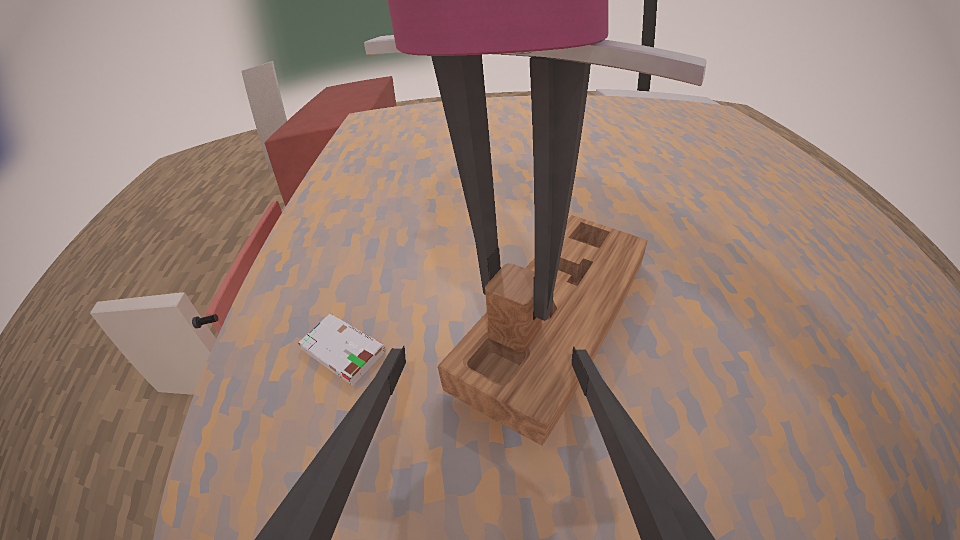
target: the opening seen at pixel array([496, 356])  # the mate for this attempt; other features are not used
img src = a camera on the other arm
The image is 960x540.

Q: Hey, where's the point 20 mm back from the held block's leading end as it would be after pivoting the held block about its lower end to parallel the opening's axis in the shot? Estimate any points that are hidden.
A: [515, 304]
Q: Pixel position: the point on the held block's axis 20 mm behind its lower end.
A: [515, 304]
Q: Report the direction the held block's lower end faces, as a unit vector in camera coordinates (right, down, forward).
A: [0.05, 0.76, 0.64]
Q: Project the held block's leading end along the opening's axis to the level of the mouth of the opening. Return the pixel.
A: [515, 331]
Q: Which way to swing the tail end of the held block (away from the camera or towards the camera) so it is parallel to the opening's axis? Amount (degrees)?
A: 0 degrees
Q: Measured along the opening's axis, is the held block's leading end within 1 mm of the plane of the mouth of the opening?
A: Yes
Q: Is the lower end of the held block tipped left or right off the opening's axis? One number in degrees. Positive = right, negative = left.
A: 0
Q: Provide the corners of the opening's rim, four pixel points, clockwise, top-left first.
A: [489, 332], [528, 350], [504, 384], [463, 362]
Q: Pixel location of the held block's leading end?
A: [515, 331]
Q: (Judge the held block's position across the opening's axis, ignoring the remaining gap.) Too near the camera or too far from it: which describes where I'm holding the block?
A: Too far from it.
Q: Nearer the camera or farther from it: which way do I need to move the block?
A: Nearer the camera.
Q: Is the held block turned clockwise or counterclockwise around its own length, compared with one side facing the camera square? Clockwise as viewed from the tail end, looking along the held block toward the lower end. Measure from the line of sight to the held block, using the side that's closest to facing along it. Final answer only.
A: Clockwise
